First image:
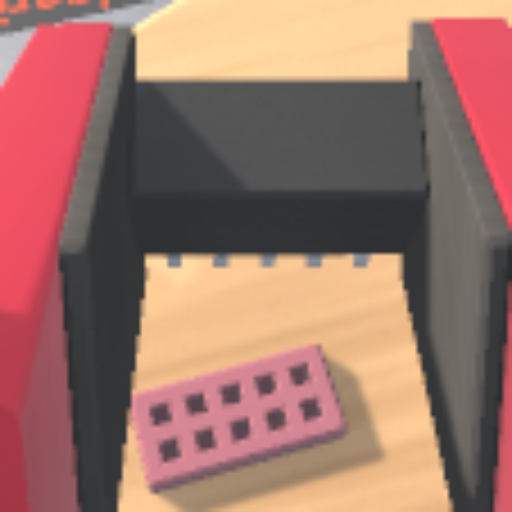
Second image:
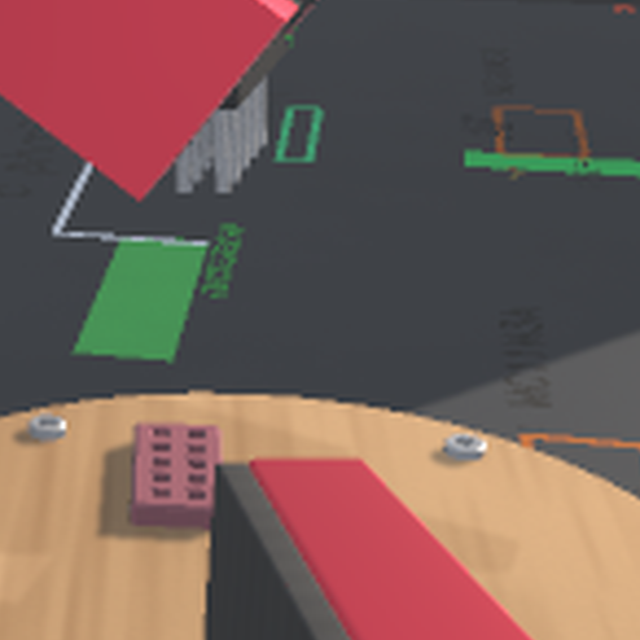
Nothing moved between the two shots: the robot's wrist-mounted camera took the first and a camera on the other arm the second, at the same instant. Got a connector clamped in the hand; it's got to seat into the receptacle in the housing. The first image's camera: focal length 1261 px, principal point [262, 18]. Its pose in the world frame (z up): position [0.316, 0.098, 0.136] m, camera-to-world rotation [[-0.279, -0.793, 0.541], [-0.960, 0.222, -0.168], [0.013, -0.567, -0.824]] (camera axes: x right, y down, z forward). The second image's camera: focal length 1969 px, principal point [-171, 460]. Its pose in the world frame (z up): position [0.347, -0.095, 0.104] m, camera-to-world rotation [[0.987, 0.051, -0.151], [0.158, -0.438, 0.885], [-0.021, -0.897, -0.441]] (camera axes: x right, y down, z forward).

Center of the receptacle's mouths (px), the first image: [237, 411]
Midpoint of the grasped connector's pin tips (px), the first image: [266, 238]
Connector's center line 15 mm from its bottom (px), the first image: [275, 165]
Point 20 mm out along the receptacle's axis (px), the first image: [236, 337]
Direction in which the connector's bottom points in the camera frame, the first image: [-0.03, 0.48, 0.88]
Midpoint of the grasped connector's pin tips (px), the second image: [223, 167]
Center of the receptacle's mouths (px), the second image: [177, 462]
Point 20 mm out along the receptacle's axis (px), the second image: [189, 278]
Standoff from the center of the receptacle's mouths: 3.23 cm
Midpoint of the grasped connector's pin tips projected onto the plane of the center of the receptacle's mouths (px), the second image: [202, 477]
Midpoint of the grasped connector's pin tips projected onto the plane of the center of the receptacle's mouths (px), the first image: [261, 379]

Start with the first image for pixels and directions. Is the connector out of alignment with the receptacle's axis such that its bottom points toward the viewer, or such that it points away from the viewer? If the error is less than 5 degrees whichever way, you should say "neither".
Away

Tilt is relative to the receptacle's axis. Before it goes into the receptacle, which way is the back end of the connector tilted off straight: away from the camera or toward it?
The back end is tilted 6° toward the camera.

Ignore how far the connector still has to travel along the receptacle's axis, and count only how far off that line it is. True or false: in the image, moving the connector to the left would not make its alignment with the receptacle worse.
True

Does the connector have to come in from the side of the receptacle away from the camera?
Yes

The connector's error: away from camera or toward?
Away from the camera.

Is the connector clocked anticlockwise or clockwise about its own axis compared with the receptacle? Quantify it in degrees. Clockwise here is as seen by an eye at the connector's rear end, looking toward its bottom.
15 degrees clockwise

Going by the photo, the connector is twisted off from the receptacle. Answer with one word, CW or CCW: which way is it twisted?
CW
